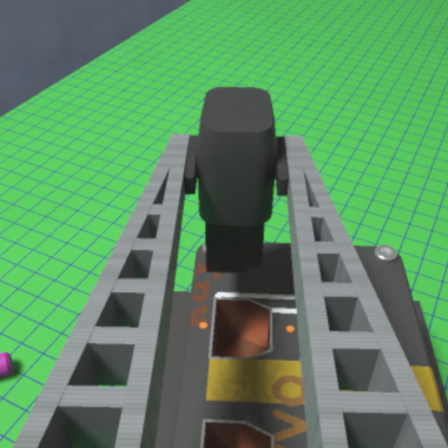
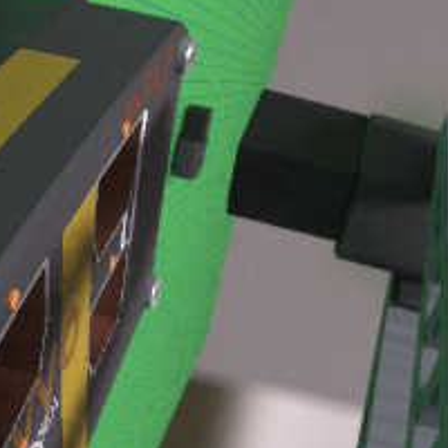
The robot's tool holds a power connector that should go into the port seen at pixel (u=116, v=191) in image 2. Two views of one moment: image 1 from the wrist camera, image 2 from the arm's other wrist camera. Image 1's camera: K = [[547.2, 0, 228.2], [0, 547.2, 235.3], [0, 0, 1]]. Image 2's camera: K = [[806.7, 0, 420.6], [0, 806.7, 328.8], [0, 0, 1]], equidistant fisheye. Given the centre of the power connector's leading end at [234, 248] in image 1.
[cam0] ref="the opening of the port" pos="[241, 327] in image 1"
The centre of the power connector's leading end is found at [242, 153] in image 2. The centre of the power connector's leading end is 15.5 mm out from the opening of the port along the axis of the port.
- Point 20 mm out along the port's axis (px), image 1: [243, 274]
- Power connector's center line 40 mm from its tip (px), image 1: [237, 114]
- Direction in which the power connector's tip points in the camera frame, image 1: [-0.01, 0.75, 0.66]
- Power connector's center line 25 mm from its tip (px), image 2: [398, 194]
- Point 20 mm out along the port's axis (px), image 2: [250, 223]
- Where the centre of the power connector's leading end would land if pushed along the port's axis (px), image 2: [147, 130]
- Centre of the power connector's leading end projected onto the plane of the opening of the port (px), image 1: [233, 288]
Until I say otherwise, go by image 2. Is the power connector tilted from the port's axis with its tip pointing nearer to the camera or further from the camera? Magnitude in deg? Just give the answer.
0°
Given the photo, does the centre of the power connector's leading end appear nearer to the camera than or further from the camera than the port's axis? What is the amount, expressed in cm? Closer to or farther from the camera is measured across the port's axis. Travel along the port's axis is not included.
Further, 1.06 cm
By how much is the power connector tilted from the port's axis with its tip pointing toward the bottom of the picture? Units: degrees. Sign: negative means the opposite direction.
0
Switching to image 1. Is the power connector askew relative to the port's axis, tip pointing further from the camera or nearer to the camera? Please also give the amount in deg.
0°
